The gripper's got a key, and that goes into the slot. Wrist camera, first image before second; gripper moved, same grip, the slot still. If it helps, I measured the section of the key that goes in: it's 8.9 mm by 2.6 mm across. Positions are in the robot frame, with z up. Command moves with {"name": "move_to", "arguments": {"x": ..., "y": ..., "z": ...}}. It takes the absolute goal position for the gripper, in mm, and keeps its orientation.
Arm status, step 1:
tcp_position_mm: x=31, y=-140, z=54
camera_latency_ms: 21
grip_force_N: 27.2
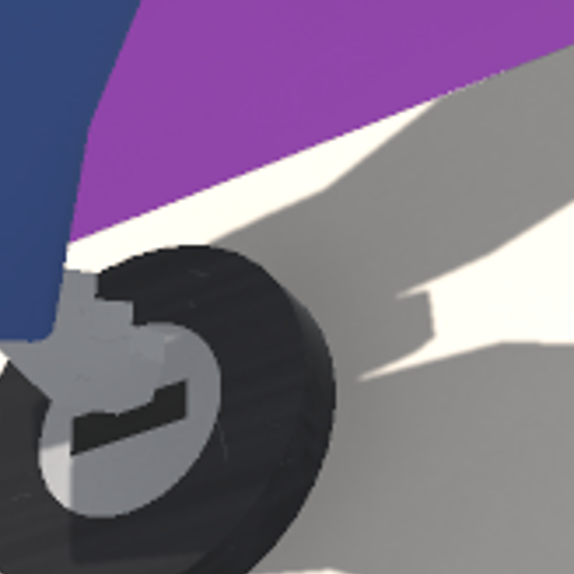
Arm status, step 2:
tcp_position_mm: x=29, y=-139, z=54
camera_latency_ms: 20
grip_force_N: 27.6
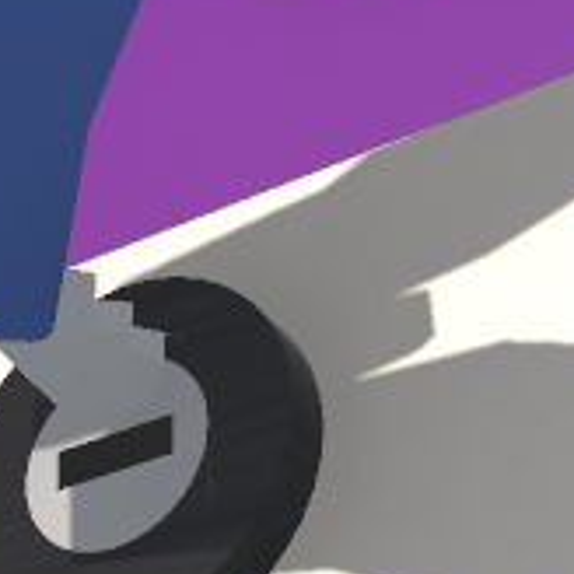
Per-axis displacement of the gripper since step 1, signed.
x=-2, y=1, z=0
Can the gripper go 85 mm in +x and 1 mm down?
{"name": "move_to", "arguments": {"x": 114, "y": -139, "z": 53}}
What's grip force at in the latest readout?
27.6 N
